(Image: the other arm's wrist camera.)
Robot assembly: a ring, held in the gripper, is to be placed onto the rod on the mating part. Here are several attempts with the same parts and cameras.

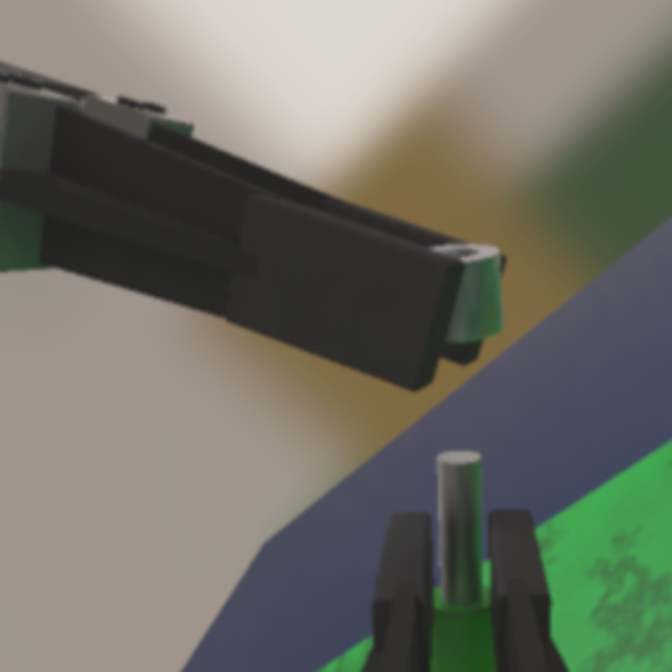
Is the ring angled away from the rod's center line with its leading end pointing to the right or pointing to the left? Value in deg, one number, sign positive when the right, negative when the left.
4
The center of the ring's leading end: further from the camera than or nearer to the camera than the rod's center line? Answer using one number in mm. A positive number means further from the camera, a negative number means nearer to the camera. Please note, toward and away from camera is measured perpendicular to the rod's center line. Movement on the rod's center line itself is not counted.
-12.6
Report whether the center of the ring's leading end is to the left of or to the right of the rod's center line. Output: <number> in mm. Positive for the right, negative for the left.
0.8
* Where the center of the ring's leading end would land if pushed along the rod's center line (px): (462, 473)

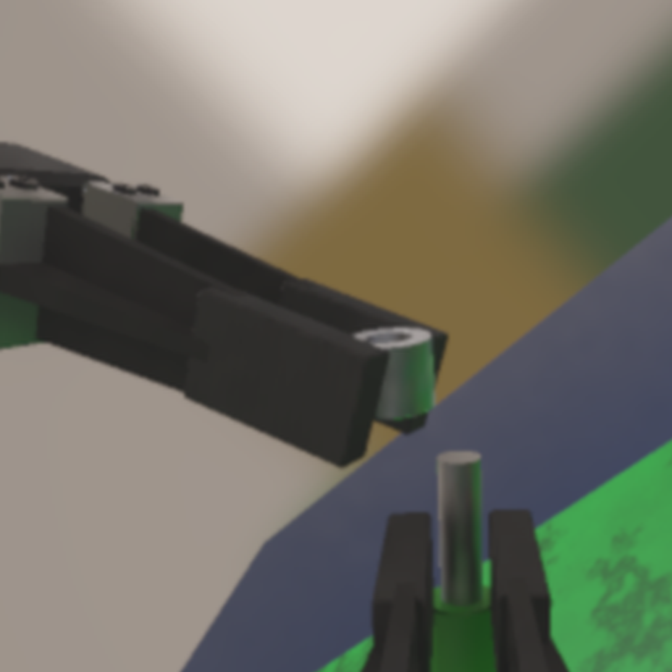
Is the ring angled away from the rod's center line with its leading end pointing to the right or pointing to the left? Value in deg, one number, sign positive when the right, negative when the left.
2
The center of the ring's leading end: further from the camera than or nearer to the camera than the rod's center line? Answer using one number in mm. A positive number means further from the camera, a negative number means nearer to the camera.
-0.6
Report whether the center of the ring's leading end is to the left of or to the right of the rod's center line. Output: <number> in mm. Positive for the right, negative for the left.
-13.9
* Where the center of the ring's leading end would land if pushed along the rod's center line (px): (397, 459)

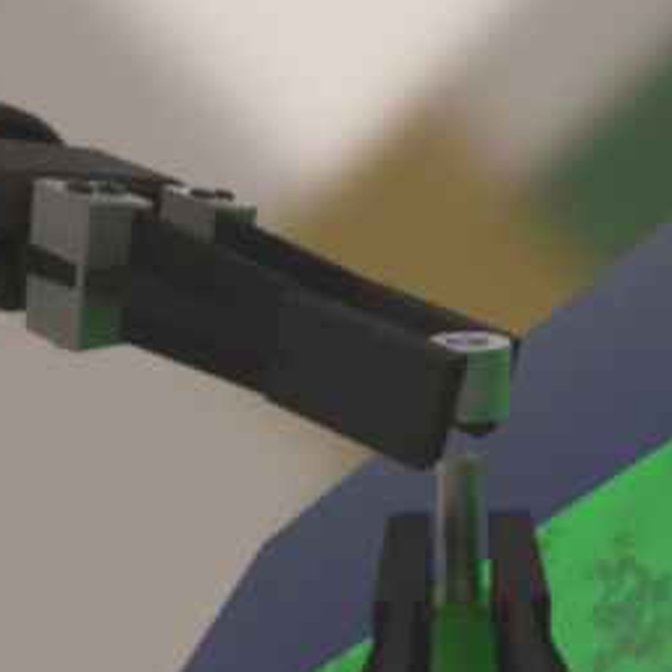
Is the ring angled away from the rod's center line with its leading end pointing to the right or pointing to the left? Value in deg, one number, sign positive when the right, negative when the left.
-1
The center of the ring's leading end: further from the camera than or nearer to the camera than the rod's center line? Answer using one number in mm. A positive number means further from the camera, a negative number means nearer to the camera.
-2.6
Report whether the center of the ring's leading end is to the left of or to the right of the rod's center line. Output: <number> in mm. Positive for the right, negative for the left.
2.3
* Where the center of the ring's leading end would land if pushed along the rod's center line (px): (469, 459)
